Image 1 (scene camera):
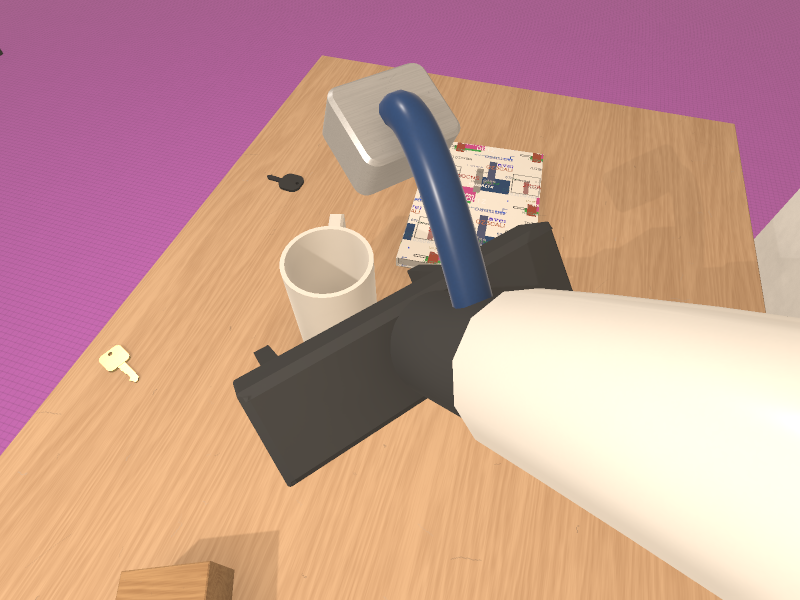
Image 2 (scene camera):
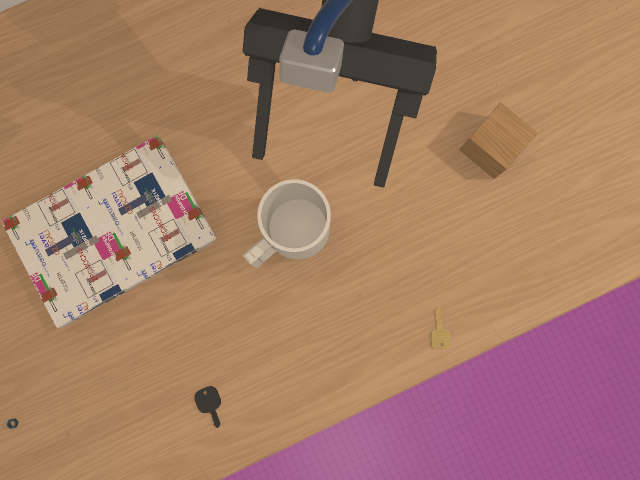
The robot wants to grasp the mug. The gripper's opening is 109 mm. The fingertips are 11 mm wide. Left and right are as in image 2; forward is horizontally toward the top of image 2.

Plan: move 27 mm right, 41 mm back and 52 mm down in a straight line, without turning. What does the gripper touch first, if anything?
The mug
